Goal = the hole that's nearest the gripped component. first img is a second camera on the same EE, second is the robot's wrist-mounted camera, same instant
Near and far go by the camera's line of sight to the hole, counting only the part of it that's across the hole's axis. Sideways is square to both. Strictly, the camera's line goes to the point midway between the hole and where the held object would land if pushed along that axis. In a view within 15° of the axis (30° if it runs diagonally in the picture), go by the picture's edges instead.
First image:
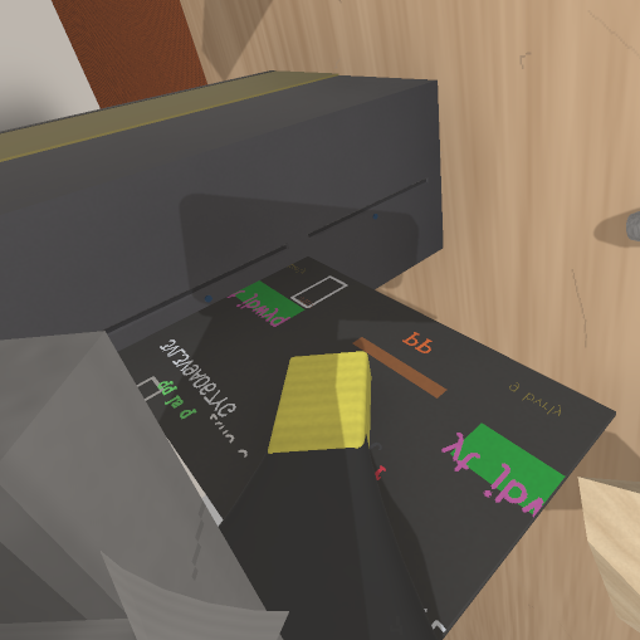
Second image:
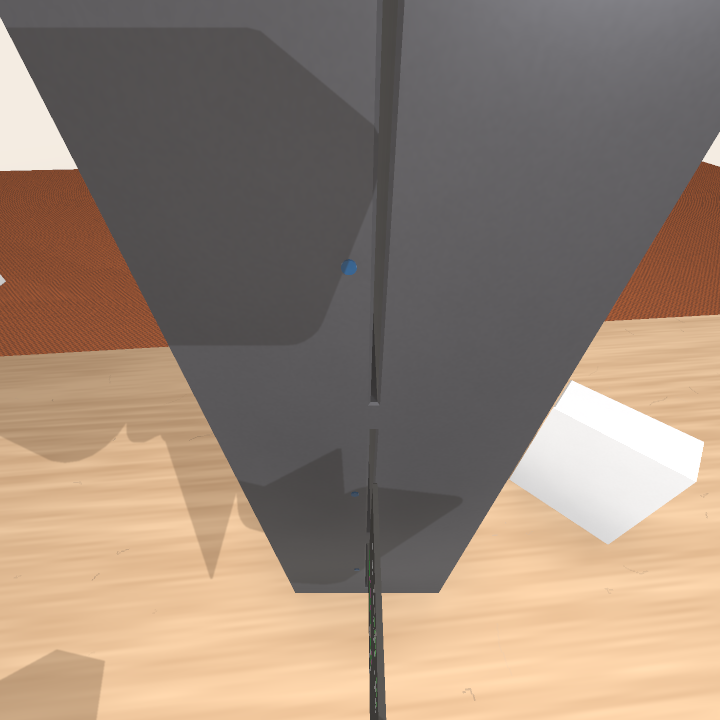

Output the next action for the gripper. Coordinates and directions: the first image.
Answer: It's lined up and straight, so slide it straight in.
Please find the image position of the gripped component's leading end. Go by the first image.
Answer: x=221, y=300
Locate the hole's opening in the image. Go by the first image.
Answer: x=203, y=286
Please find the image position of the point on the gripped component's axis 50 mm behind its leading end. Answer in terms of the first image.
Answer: x=346, y=398
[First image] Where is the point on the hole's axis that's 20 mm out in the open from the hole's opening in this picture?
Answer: x=239, y=314
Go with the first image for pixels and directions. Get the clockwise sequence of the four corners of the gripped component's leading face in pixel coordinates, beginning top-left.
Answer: x=116, y=351, x=303, y=257, x=304, y=260, x=118, y=354
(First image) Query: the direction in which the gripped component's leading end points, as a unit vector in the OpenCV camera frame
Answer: [-0.68, -0.35, 0.65]
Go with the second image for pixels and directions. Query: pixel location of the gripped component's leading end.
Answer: x=371, y=539
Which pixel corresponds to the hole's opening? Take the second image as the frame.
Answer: x=370, y=493
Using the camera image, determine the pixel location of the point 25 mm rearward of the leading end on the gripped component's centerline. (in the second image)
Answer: x=374, y=690
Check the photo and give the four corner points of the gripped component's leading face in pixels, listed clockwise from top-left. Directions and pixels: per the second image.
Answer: x=372, y=486, x=377, y=486, x=371, y=572, x=368, y=572
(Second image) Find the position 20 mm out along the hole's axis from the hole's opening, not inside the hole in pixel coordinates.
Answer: x=372, y=585
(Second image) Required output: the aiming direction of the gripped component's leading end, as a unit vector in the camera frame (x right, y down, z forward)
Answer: [0.00, -0.69, 0.73]
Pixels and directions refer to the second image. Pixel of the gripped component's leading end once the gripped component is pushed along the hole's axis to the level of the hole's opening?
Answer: x=370, y=493
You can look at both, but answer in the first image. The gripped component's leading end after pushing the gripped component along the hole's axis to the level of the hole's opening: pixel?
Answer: x=203, y=286
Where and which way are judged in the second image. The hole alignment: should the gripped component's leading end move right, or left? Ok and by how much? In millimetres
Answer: left, 0.1 mm
